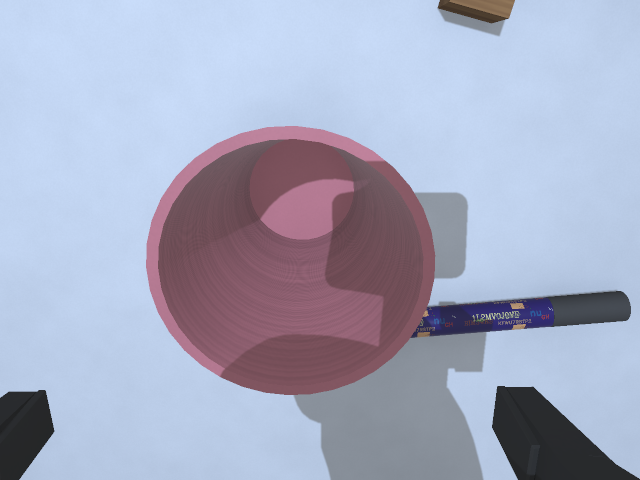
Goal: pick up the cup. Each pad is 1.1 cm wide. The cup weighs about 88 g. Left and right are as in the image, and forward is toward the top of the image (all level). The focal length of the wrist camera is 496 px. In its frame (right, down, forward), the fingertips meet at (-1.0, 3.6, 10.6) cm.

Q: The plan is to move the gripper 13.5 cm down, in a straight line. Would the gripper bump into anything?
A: Yes

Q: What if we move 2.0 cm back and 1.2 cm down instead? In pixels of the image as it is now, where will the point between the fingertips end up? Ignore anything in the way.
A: (279, 442)

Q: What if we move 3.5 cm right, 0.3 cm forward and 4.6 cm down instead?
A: (400, 301)

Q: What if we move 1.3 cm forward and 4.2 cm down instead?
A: (283, 275)
